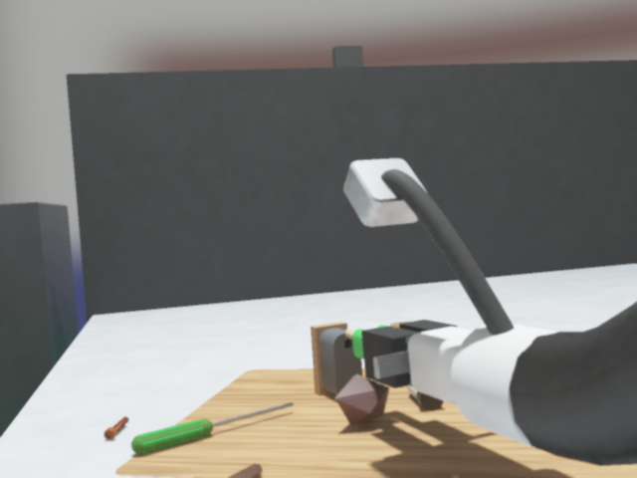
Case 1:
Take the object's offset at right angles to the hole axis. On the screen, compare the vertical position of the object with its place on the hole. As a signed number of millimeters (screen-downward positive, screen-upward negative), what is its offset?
-9.2 mm
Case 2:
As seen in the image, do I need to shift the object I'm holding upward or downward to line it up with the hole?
downward
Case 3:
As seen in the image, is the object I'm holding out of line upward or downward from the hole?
upward
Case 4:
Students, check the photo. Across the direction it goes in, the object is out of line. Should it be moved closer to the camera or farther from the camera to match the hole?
Farther
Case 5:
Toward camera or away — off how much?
3.6 mm toward the camera.
